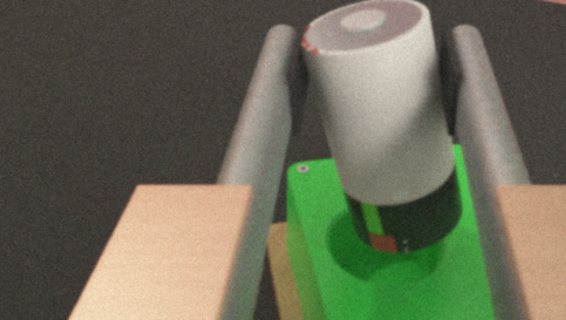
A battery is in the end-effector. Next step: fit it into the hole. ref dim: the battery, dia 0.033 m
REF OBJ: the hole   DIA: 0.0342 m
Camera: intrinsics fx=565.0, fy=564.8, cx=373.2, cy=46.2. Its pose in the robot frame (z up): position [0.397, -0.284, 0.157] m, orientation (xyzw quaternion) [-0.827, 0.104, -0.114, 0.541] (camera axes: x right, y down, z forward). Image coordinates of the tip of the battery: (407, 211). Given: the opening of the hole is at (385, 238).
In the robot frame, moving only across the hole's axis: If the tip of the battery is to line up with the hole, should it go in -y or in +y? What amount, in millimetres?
+y, 3 mm

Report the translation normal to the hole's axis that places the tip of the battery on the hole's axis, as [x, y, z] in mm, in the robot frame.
[-4.7, 3.2, 0.0]

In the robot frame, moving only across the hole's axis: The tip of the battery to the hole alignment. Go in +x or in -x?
-x

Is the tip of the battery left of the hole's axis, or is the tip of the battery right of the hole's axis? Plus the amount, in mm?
right, 6 mm

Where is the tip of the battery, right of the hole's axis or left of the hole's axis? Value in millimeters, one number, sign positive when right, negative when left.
6

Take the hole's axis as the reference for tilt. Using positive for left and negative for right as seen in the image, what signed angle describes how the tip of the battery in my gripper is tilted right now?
-16°

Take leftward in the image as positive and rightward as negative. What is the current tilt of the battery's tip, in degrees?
-16°

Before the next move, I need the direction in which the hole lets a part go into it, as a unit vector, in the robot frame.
[0.00, 0.00, -1.00]

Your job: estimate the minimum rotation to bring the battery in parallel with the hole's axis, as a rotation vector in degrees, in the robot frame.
[3, 16, 0]

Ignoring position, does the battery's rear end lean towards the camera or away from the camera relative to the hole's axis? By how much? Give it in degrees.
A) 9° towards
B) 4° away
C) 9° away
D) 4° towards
D
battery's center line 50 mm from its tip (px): (372, 61)
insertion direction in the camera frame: [-0.08, 0.92, 0.39]
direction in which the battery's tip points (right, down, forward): [0.20, 0.89, 0.41]
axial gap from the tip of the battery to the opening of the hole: 12 mm
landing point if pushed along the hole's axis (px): (403, 243)
